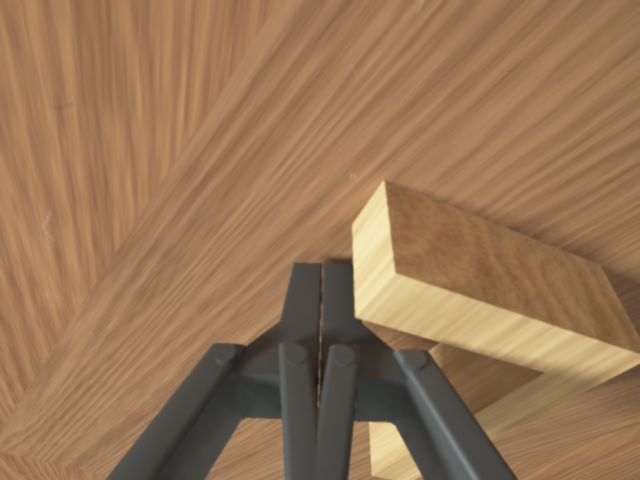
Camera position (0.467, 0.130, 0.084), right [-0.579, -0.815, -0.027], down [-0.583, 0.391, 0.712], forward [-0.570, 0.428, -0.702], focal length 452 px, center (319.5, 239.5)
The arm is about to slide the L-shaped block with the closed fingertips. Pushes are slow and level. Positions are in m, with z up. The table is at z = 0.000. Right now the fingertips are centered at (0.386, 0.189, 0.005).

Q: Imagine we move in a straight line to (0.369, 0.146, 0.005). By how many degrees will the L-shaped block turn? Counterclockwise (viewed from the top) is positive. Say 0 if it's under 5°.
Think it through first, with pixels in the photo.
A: The push goes from (321, 289) to (496, 266).
In the photo, it goes mostly right.
The center of mass is at (468, 356). Projected to the push's height, it's at (462, 331).
The push's line passes above the center of mass.
Pushing right, above the center of mass, turns it clockwise.
Answer: -36

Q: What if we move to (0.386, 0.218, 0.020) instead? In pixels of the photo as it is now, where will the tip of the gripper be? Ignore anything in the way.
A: (238, 365)

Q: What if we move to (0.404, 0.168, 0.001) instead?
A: (351, 208)

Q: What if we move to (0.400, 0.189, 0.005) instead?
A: (292, 262)
